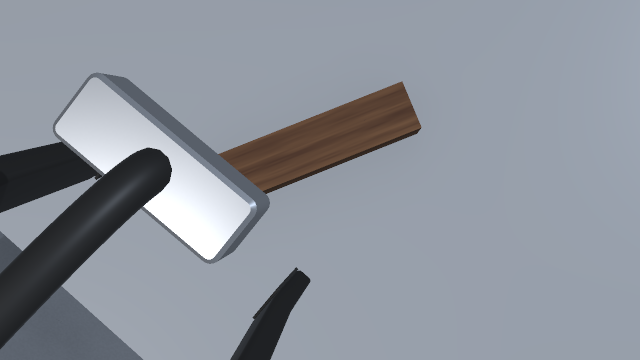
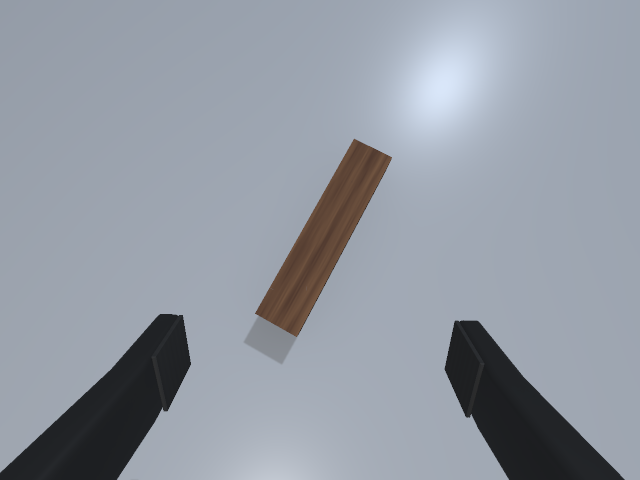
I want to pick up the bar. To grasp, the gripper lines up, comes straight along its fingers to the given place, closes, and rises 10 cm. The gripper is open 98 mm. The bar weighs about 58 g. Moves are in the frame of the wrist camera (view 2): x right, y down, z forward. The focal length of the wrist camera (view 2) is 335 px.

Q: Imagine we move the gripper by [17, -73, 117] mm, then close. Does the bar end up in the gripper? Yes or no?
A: Yes

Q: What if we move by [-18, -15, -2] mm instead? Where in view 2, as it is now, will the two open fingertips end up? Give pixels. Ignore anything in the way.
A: [136, 302] and [401, 307]

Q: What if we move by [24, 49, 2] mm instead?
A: [253, 469] and [511, 474]

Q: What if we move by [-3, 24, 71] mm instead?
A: [230, 344] and [397, 348]

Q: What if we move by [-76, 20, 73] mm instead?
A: [108, 336] and [273, 339]
